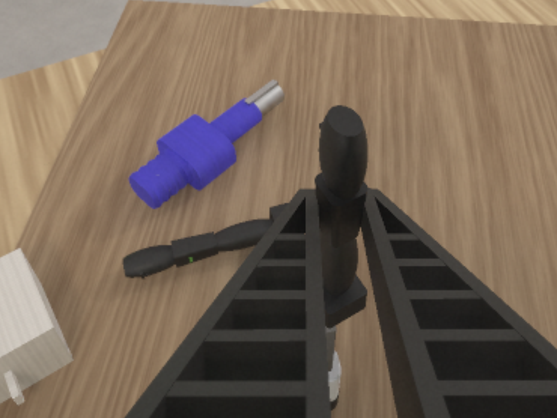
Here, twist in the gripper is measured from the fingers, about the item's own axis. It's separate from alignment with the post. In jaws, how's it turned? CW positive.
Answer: -30.4°

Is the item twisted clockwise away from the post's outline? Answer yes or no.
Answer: No

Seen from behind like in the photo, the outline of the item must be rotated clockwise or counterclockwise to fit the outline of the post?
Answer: clockwise

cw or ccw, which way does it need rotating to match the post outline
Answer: cw

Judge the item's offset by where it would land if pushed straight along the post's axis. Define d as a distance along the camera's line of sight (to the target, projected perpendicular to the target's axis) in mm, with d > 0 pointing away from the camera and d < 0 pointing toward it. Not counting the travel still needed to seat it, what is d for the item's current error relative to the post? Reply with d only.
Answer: -3

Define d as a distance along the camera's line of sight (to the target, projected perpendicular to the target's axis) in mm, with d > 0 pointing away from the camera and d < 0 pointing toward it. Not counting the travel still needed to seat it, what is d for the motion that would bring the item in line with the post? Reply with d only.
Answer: 3

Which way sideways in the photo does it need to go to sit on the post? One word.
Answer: left

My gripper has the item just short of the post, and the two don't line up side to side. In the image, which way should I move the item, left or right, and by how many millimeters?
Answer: Left, 1 mm
